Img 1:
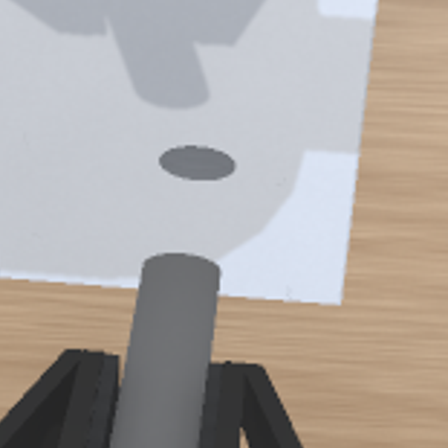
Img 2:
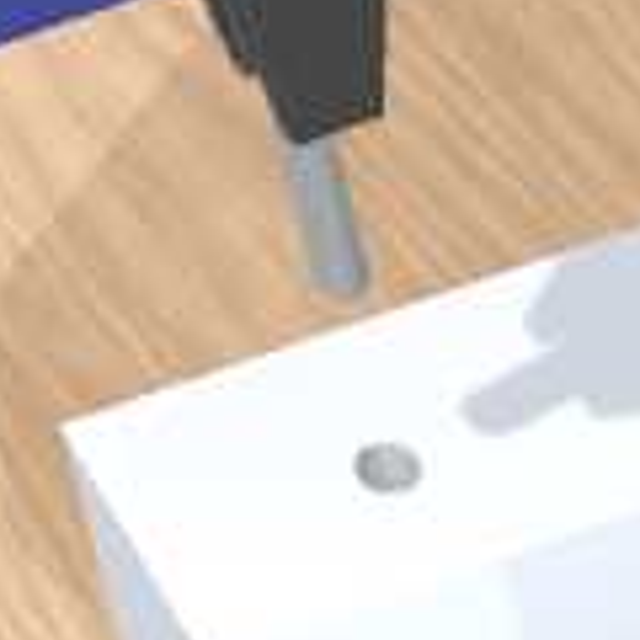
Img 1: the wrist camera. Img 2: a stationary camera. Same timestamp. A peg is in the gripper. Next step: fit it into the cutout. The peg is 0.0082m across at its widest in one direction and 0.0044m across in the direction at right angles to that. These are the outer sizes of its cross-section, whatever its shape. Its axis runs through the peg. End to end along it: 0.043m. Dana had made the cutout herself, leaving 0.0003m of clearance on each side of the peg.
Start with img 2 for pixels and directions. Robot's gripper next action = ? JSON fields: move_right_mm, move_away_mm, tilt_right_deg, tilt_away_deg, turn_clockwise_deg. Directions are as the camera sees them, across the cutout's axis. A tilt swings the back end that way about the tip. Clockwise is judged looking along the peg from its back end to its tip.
{"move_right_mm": 0.0, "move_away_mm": 0.0, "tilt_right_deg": 0, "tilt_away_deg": 0, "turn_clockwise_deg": 0}
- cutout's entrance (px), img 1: (197, 163)
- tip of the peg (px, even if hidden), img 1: (182, 265)
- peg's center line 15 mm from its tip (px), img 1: (166, 372)
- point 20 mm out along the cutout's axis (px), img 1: (179, 284)
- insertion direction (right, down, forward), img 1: [0.07, -0.61, 0.79]
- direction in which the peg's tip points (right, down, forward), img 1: [0.07, -0.61, 0.79]
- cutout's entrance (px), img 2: (388, 468)
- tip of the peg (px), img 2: (341, 281)
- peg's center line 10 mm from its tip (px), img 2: (314, 170)
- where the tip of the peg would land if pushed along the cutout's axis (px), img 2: (388, 468)
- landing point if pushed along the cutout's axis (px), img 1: (197, 163)
